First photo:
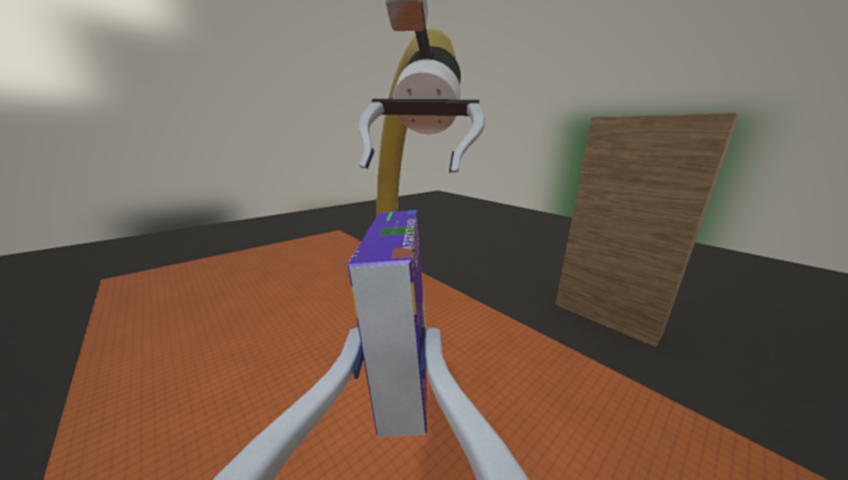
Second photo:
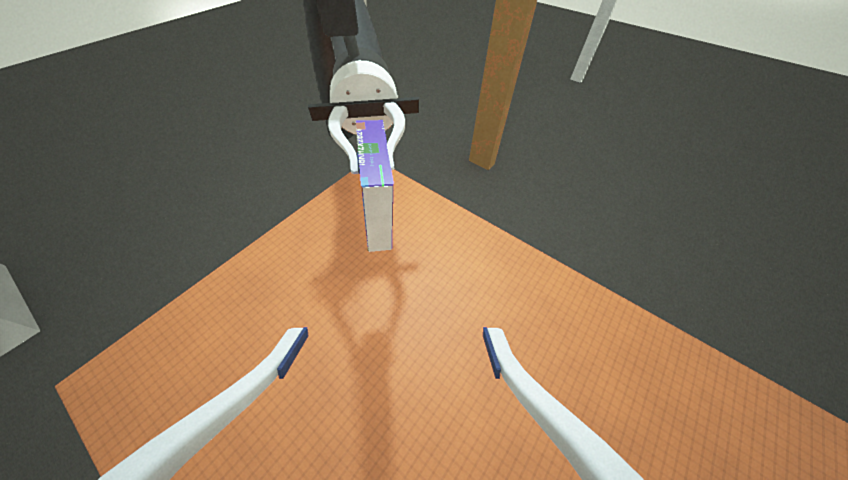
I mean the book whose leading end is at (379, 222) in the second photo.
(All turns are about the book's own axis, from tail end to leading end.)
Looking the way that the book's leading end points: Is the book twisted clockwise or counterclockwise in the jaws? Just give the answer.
counterclockwise
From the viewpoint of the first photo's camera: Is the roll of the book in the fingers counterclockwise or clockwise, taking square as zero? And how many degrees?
counterclockwise, 4°
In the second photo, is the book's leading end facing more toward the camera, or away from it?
toward
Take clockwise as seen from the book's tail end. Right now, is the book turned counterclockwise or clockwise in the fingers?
counterclockwise
